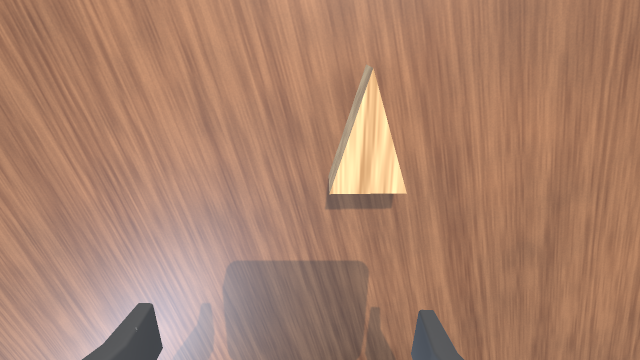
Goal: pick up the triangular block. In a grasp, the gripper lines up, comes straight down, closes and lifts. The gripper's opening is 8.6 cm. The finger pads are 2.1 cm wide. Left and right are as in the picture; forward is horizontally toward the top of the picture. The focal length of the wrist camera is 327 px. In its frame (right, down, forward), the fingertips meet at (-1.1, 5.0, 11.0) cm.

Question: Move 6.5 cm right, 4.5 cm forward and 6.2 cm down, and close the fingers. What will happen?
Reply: A finger hits the triangular block on the way in.
